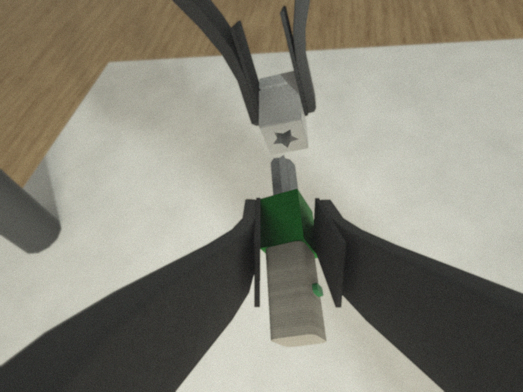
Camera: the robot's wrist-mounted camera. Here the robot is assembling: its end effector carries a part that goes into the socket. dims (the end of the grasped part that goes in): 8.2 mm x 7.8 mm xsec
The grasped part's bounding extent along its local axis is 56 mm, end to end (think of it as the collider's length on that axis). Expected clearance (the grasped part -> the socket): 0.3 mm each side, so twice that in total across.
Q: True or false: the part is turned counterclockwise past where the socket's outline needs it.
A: True
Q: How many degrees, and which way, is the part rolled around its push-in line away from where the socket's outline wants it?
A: 8° counterclockwise.
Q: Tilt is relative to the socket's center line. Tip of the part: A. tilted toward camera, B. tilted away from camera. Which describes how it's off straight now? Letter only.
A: A
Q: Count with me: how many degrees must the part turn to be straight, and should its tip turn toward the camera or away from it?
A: 2 degrees, away from the camera.
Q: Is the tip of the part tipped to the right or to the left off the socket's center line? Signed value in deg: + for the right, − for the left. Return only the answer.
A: -3
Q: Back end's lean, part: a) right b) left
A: a
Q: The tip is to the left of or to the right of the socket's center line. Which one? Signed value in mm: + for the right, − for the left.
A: -1.5
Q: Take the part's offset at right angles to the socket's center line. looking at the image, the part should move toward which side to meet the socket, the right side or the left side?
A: the right side
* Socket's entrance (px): (284, 138)
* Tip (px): (281, 160)
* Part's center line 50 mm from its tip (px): (296, 316)
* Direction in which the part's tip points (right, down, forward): [-0.05, -0.84, 0.54]
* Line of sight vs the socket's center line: 46 degrees
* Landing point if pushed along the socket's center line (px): (280, 139)
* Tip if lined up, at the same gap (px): (285, 159)
